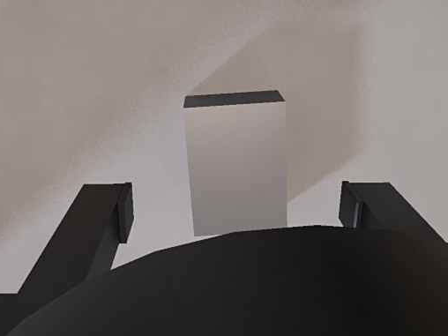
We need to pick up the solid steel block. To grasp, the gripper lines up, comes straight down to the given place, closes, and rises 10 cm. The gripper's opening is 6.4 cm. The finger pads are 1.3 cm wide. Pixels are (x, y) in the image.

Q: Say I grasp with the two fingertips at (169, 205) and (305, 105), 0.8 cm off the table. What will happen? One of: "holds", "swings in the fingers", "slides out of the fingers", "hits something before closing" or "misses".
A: holds
